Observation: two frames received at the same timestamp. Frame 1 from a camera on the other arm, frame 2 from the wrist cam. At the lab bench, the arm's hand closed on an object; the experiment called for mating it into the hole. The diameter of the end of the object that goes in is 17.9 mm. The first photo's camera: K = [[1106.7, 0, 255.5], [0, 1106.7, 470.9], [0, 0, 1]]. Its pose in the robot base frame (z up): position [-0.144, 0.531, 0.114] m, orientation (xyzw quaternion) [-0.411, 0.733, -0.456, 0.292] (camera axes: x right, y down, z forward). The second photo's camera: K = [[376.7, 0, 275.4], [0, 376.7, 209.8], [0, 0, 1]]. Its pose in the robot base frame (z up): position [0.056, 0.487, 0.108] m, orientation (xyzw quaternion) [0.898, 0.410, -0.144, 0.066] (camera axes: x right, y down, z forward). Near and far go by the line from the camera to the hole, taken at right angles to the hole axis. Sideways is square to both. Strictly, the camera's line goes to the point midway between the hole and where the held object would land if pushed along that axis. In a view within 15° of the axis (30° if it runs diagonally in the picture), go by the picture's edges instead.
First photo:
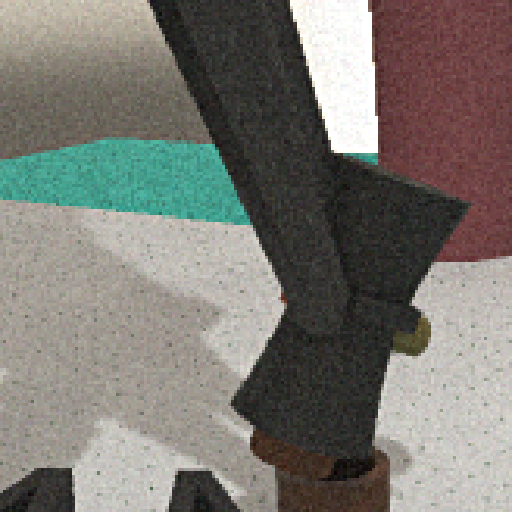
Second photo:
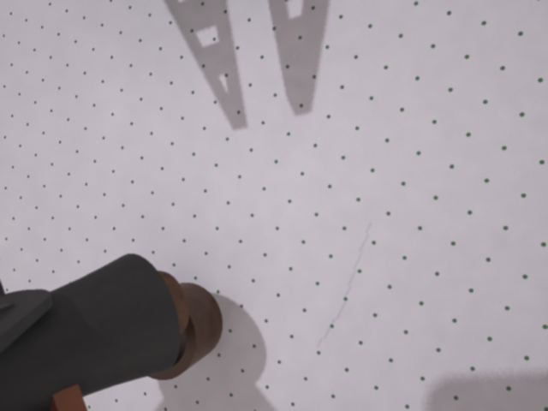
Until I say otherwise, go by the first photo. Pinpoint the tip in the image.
(288, 459)
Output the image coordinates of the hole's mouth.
(332, 462)
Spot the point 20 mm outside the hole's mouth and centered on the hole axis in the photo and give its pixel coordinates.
(330, 375)
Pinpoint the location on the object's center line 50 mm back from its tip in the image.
(377, 226)
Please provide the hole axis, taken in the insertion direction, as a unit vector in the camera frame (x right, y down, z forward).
[0.05, 0.91, 0.41]
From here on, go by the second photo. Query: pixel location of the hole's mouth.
(157, 336)
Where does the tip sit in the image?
(168, 302)
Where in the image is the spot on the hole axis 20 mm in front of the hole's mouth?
(105, 363)
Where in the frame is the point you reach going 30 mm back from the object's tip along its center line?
(43, 352)
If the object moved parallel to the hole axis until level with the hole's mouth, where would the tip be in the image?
(180, 297)
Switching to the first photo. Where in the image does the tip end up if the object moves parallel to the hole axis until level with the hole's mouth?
(289, 484)
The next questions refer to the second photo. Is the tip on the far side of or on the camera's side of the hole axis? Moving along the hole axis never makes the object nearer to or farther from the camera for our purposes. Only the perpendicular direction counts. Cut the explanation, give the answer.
Camera's side
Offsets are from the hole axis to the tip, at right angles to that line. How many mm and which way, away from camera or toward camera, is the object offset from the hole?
11.6 mm toward the camera.
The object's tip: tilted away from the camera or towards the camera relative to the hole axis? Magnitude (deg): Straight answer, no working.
Towards, 23°
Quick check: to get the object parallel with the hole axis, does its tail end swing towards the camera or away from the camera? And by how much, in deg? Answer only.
Towards, 23°
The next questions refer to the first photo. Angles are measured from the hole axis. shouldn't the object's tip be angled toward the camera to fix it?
no
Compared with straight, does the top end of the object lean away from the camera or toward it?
away
